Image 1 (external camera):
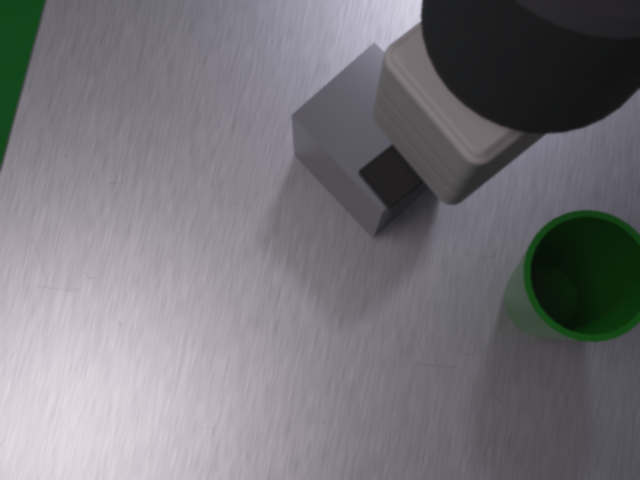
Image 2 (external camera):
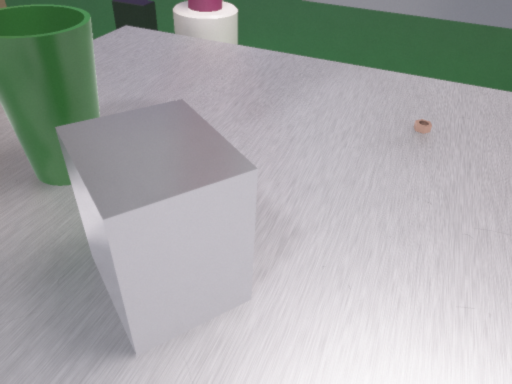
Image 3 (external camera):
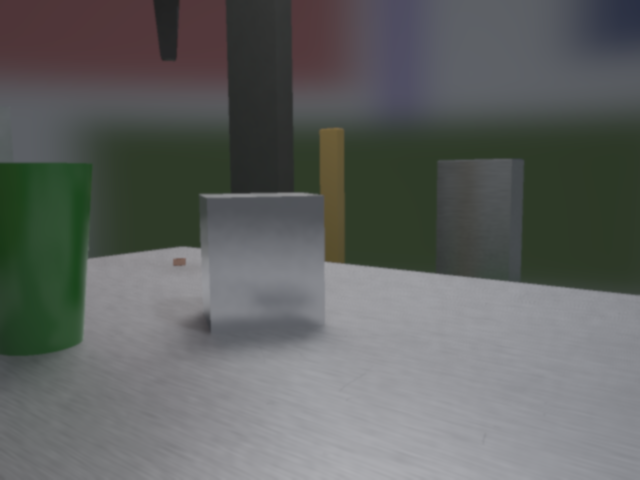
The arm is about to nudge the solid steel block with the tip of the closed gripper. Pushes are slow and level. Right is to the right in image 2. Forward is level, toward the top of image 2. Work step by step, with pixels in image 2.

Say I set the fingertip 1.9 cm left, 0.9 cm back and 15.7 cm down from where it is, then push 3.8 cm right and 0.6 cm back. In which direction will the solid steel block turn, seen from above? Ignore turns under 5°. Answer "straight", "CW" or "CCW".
Center of mass: (160, 219)
Path: (120, 207) to (183, 216)
Looking along the push, its line passes 3.7 cm left of the center of mass.
Pushing on the left turns it clockwise.
Answer: CW
